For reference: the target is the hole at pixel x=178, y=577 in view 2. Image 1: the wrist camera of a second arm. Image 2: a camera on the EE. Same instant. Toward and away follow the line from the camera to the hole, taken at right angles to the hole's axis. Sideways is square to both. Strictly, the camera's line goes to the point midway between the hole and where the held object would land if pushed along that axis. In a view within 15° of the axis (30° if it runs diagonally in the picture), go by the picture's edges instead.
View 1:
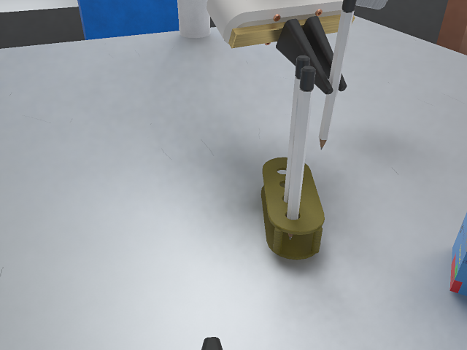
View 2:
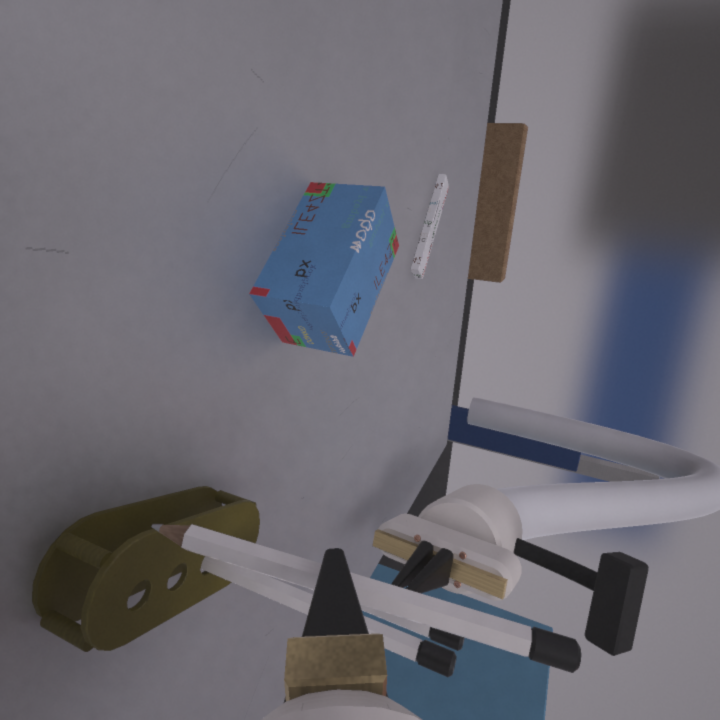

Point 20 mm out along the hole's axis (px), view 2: (225,598)

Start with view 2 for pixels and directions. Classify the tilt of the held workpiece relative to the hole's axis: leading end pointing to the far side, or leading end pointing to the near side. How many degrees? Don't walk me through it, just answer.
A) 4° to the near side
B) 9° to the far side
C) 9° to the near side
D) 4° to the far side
C

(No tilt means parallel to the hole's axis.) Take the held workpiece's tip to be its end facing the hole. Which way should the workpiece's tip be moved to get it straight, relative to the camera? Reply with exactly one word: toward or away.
away
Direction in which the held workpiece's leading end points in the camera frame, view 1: [0.00, 0.72, 0.70]
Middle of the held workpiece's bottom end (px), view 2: (152,525)
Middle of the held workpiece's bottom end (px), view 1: (321,149)
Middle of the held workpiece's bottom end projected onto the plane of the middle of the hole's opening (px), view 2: (125,514)
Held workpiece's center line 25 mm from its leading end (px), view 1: (326,121)
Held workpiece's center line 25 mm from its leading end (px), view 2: (234,551)
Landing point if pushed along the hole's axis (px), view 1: (319,161)
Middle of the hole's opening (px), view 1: (286,183)

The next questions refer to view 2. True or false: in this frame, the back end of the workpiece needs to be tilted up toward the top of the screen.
False

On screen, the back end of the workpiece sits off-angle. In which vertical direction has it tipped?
Up

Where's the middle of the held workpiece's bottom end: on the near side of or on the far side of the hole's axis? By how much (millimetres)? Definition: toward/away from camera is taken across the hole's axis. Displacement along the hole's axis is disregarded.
Near side, 39 mm

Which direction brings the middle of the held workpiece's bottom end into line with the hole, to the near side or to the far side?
Far side
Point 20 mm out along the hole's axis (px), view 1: (288,158)
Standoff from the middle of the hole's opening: 10 mm

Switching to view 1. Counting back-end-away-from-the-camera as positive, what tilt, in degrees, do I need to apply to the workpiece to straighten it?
10 degrees

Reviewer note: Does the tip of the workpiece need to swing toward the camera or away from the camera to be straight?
The tip needs to swing 10° toward the camera.
